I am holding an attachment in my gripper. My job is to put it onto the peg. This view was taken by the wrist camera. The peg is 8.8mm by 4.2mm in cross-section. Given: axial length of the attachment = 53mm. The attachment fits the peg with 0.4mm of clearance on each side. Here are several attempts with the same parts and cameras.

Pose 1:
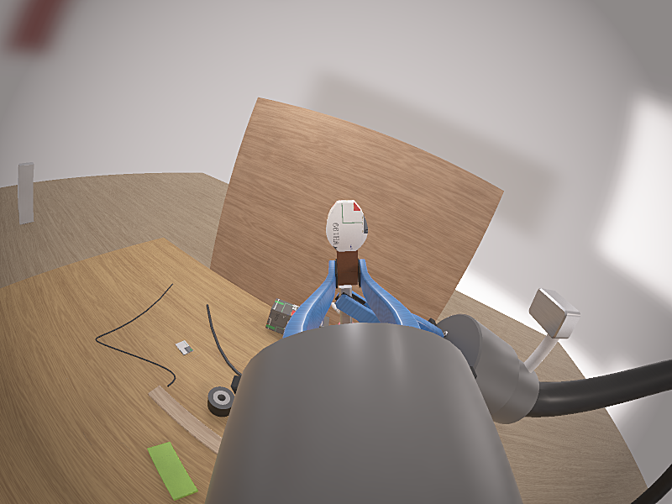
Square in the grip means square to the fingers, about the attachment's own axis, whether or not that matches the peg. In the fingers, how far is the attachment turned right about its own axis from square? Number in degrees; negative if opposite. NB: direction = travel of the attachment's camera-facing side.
0
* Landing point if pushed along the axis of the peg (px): (347, 286)

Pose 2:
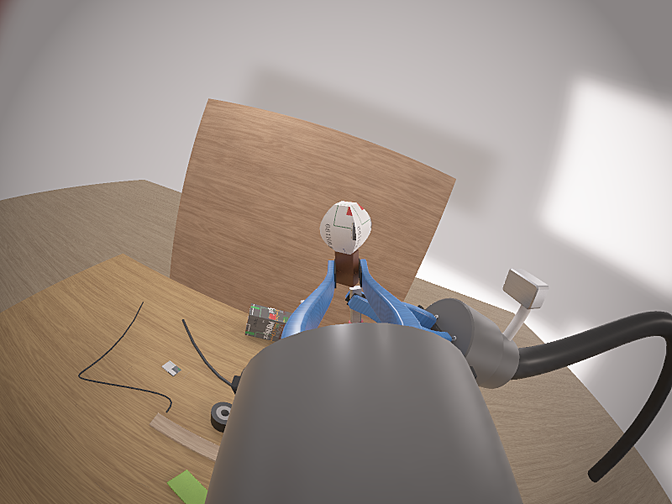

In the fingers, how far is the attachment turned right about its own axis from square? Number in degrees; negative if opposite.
-31
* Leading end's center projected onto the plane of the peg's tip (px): (347, 296)

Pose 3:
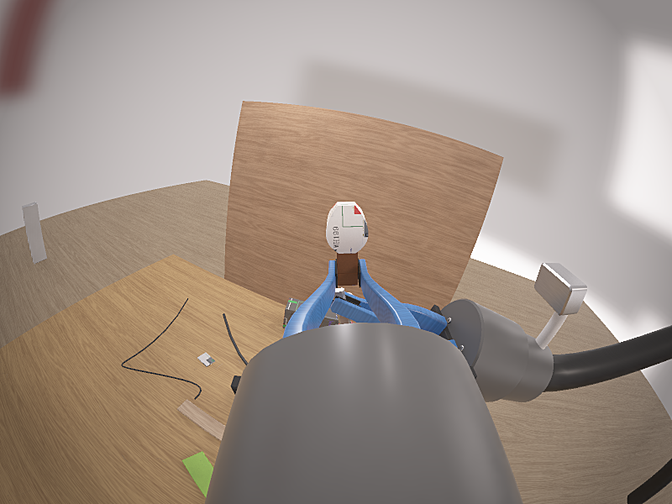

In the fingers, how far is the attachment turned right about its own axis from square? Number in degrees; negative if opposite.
0
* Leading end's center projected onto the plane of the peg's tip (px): (348, 288)

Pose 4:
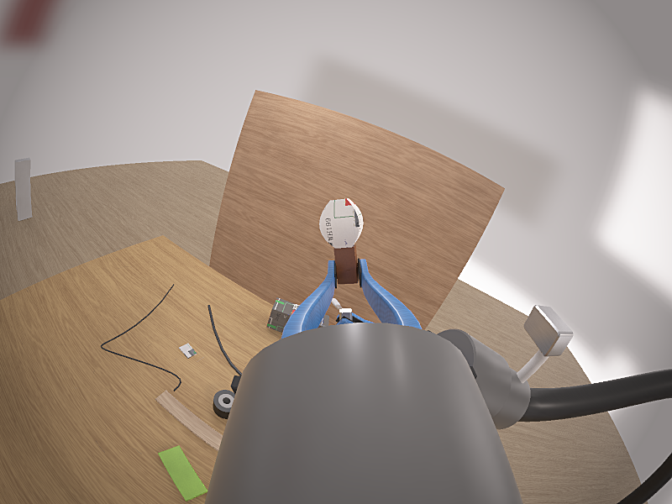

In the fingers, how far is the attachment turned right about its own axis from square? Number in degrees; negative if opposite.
-11
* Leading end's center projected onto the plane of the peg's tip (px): (349, 307)

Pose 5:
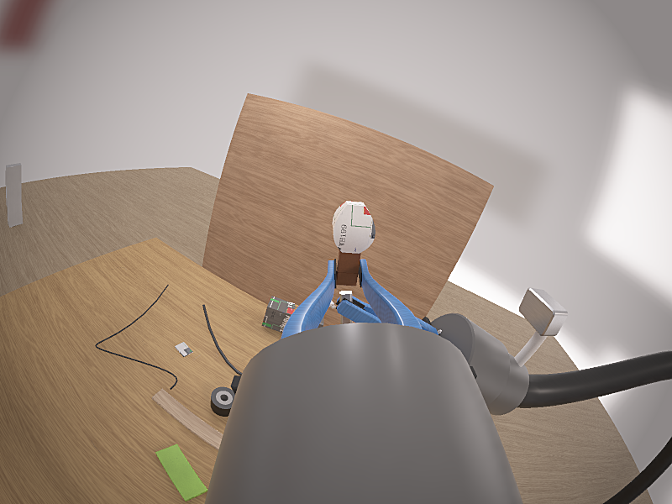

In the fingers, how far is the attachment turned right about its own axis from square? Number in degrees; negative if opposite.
2
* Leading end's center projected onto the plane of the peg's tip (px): (346, 296)

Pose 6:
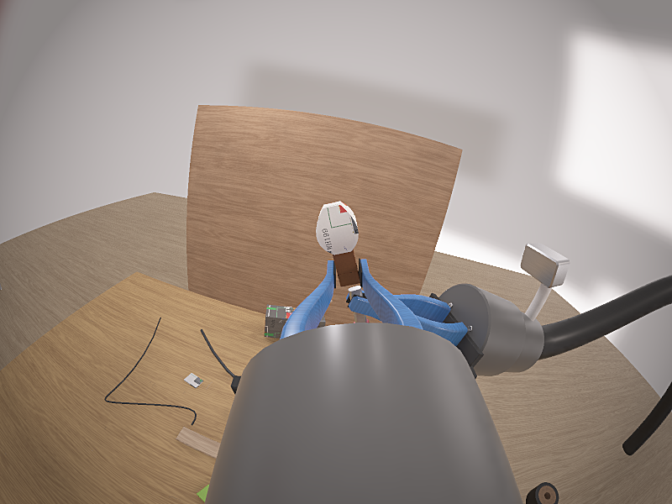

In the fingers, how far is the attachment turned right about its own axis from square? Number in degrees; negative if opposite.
0
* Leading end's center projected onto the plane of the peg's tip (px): (351, 288)
